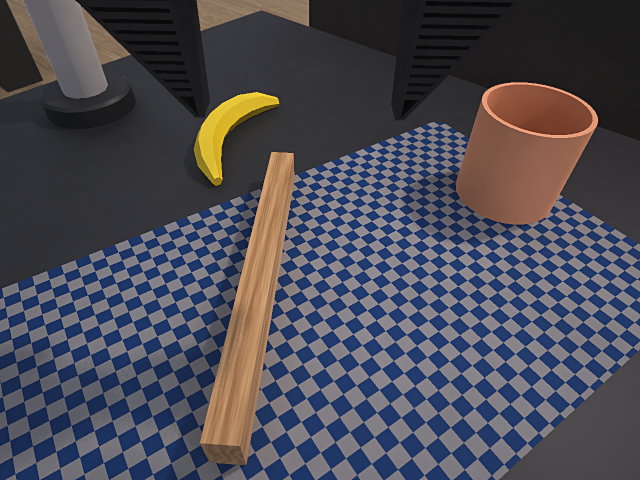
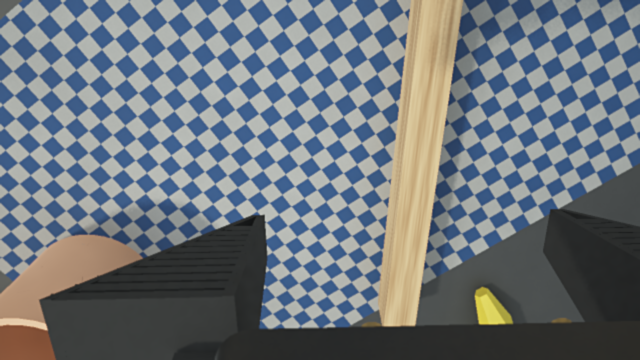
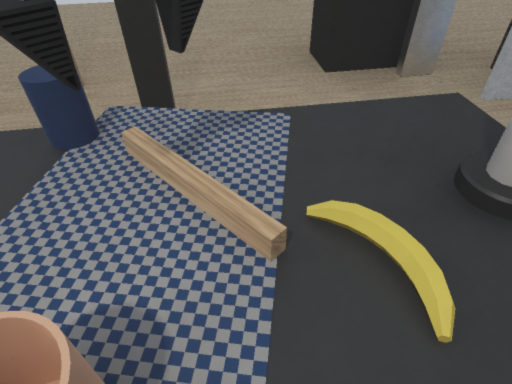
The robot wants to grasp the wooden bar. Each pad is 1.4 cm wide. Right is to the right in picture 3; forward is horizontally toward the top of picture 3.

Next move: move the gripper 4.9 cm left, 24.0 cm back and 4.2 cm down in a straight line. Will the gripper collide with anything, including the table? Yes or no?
No
